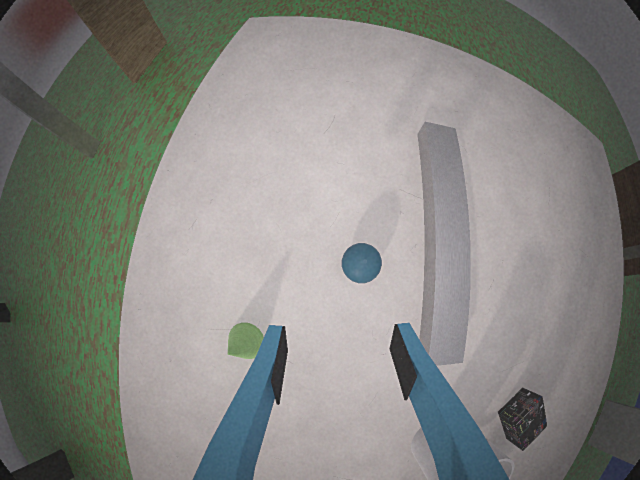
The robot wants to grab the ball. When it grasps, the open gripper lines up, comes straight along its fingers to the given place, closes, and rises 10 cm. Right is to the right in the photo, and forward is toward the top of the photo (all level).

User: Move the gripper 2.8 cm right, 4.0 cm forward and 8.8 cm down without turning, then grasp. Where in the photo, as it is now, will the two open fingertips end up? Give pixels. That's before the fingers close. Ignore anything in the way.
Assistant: (329, 276) and (393, 275)

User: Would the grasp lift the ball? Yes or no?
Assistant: Yes

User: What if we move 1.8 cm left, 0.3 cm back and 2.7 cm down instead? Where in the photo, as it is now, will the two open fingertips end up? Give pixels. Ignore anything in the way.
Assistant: (267, 333) and (356, 334)

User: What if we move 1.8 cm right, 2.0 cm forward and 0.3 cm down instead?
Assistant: (317, 305) and (417, 301)

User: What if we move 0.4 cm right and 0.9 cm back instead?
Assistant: (293, 353) and (397, 350)

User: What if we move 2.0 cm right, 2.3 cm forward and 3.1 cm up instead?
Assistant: (321, 305) and (447, 299)

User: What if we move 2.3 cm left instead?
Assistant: (248, 336) and (353, 338)

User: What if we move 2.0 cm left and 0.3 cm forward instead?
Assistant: (252, 332) and (358, 333)

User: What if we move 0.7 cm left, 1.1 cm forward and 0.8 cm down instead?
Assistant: (277, 317) and (377, 317)

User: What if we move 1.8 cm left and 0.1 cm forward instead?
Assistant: (256, 334) and (362, 336)
